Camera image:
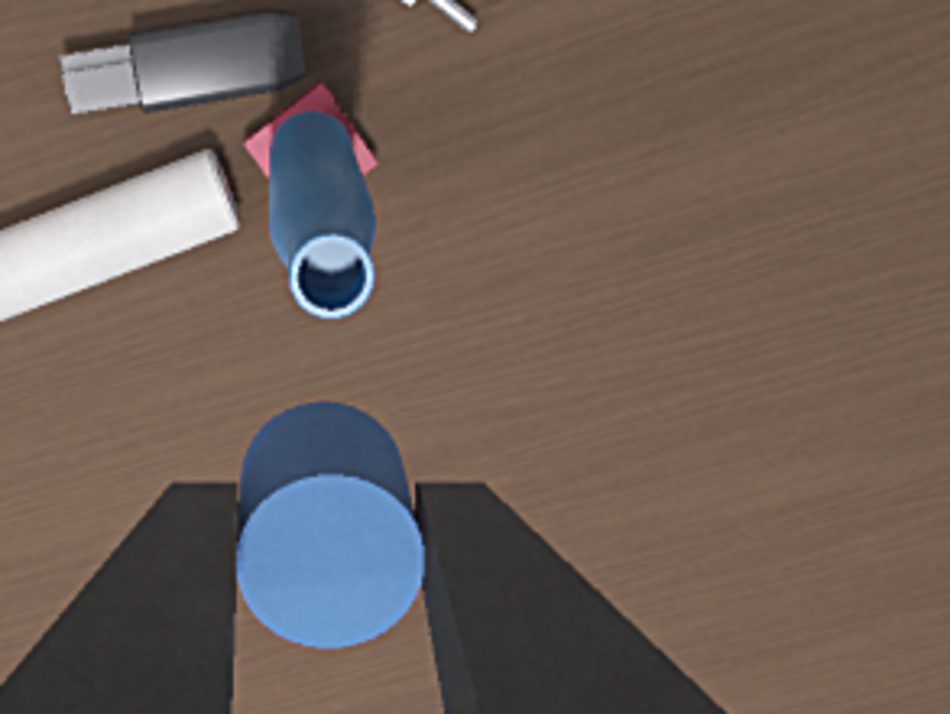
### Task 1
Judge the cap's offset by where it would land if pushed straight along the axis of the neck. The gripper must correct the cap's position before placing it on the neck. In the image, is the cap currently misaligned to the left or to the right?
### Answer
To the left
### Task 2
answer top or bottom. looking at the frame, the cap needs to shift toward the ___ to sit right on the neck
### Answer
top
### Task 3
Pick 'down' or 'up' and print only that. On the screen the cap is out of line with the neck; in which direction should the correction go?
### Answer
up
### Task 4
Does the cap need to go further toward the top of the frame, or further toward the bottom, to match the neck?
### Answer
Further toward the top
